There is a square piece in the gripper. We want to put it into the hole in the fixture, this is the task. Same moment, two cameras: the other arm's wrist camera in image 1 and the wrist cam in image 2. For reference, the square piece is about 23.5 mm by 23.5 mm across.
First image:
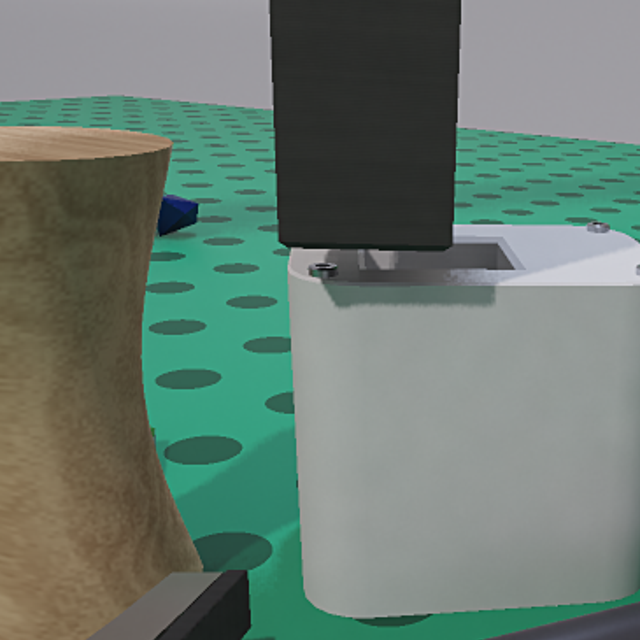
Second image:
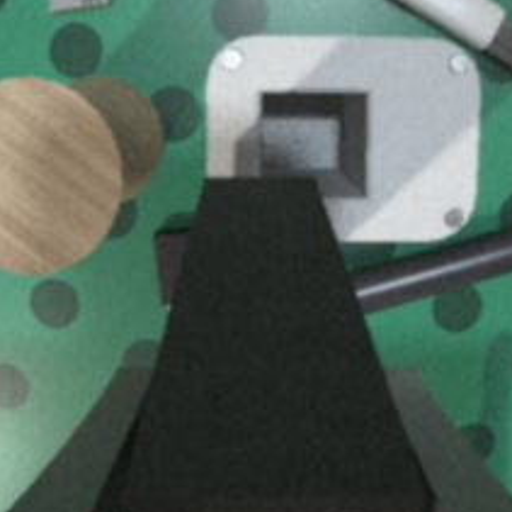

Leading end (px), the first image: (365, 229)
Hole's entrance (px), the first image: (436, 251)
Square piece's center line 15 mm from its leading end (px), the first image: (364, 125)
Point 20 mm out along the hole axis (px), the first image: (437, 128)
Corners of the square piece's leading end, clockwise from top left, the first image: (293, 209), (430, 213), (443, 251), (288, 248)
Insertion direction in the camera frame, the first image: [-0.05, 0.93, 0.36]
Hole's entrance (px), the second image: (314, 146)
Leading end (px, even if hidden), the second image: (259, 228)
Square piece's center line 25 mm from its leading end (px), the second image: (261, 266)
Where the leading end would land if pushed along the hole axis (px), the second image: (260, 222)
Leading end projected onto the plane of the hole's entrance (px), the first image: (366, 275)
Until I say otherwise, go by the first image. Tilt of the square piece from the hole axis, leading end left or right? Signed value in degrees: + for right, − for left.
-1
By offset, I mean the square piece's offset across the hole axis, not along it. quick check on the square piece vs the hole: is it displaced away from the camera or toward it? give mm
toward the camera, 17.8 mm
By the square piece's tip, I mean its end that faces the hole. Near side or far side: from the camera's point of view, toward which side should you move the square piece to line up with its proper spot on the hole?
Far side
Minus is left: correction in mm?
11.1 mm
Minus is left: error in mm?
-11.1 mm
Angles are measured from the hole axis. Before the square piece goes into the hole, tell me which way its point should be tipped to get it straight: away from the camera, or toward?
Toward
